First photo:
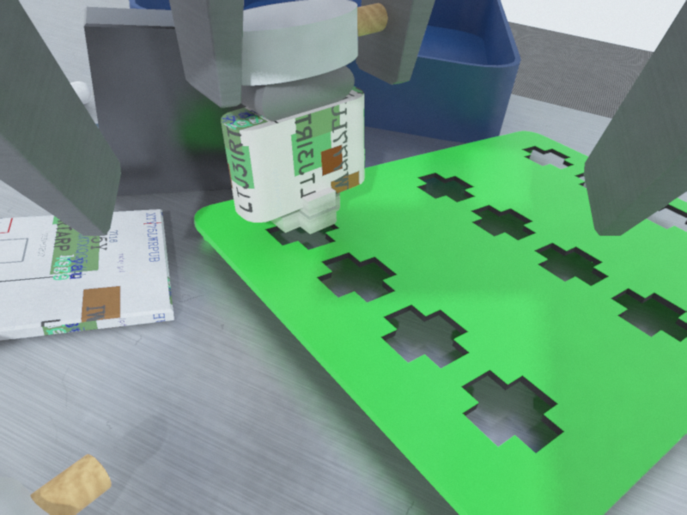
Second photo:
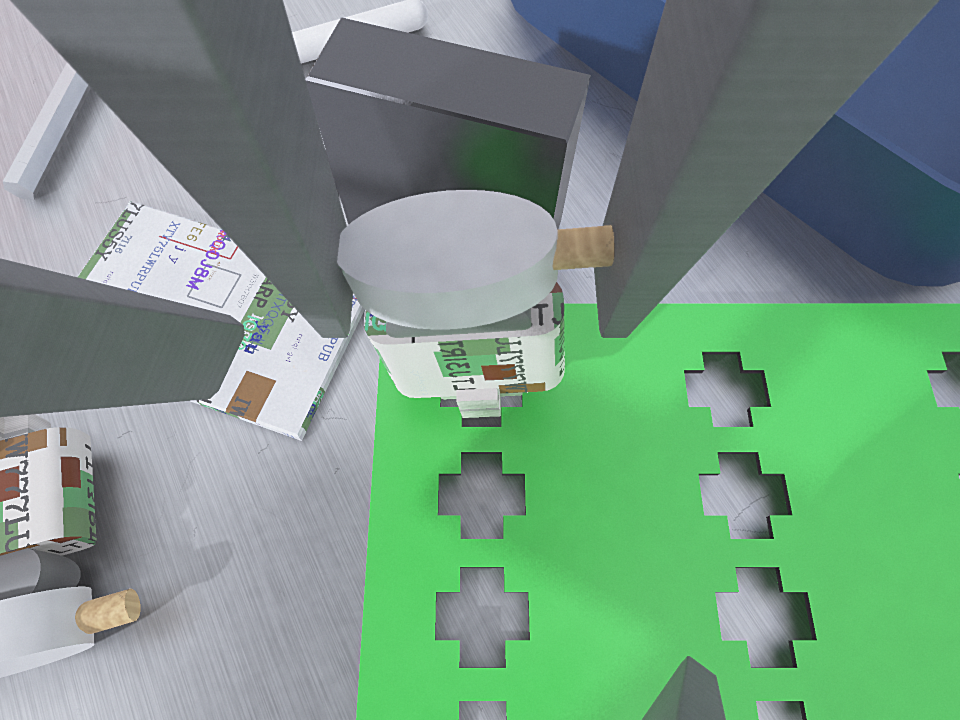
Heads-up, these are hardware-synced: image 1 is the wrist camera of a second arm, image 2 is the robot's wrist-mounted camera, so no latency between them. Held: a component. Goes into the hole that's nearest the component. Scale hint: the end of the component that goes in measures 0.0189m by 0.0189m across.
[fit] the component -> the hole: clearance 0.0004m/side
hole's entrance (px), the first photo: (302, 228)
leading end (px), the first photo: (304, 214)
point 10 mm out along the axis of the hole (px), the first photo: (305, 198)
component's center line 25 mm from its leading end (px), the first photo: (297, 132)
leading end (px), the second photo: (482, 381)
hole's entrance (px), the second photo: (481, 388)
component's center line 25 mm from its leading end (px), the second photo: (467, 328)
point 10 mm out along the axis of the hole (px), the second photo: (481, 372)
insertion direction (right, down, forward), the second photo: [0.00, 0.40, 0.92]
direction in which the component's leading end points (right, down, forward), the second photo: [0.13, 0.45, 0.89]
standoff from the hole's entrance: 4.6 mm
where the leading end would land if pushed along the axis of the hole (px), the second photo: (481, 388)
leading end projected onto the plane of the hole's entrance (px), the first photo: (303, 228)
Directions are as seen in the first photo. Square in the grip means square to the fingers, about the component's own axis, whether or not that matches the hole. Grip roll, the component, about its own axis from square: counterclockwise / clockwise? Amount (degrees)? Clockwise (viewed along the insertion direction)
0°
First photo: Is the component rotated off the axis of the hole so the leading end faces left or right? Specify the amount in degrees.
8° right
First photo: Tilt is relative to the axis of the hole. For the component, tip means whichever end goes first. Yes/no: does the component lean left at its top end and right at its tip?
yes
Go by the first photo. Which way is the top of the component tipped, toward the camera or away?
toward
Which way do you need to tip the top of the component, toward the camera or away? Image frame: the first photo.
away
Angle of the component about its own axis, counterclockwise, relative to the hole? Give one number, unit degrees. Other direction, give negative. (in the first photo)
0
